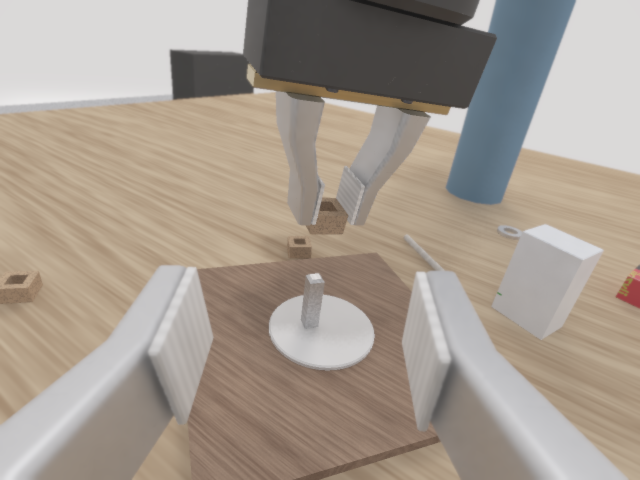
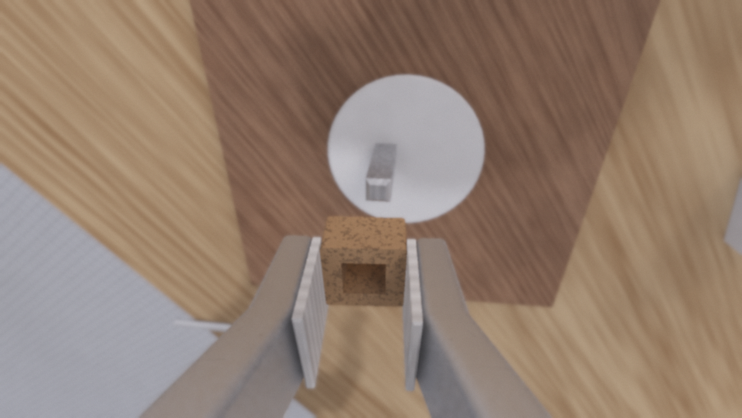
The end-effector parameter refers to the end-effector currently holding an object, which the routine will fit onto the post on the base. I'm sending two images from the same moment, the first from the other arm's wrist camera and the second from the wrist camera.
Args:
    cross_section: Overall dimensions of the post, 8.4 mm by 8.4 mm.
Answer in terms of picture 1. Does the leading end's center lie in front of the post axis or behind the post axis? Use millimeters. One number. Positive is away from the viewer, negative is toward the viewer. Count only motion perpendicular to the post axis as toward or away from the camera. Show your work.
Picture 1: leading end at (321, 224), post at (315, 276)
Picture 2: leading end at (366, 245), post at (377, 192)
Let g be the gap along the axis, d the offset away from picture 1's camera, and s the offset to the right in picture 1
s ≈ -0.5 mm
In picture 1 it looks 27.2 mm out along the axis: 0.83 g + 0.56 d = 27.2
In picture 2 it looks 13.6 mm out along the axis: 0.47 g - 0.85 d + 0.21 s = 13.6
Solving: g = 31.8 mm, d = 1.5 mm
Answer: 1.5
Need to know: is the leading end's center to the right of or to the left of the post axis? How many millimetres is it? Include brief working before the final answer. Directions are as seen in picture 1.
Leading end at (321, 224), post at (315, 276)
Gap along the axis ≈ 31.7 mm
Pushed straight on, it lands at (314, 274)
Its miss has a component of 1.0 px to the left
Scale that way ≈ 1.78 px/mm
Offset = 1.0 / 1.78 = 0.6 mm
Answer: 0.6 mm left
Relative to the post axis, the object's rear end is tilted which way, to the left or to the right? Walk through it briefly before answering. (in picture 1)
Leading end at (321, 224)
10 mm back along its center line: (325, 208)
If it were straight, that would be at (323, 207)
The difference has a component of 2.0 px to the right
At about 1.95 px/mm, that's 2.0 / 1.95 = 1.0 mm
Its rear end leans asin(1.0 / 10) = 6° that way, so its leading end points to the left
Answer: right
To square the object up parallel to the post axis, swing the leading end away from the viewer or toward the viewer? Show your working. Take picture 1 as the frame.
If it were straight, the object would be seen about 64° from end-on
It's seen about 60° from end-on
Its rear end leans 64 - 60 = 4° toward the viewer, so its leading end points away from the viewer
Answer: toward
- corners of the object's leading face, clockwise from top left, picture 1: (299, 215), (331, 215), (343, 234), (310, 234)
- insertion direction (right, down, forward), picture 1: [-0.11, 0.87, 0.48]
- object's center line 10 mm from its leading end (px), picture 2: (364, 275)
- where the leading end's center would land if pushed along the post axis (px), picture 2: (378, 187)
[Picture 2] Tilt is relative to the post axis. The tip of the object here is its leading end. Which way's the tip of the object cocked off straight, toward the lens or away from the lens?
Toward
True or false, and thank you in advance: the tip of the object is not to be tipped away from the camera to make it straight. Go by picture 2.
False
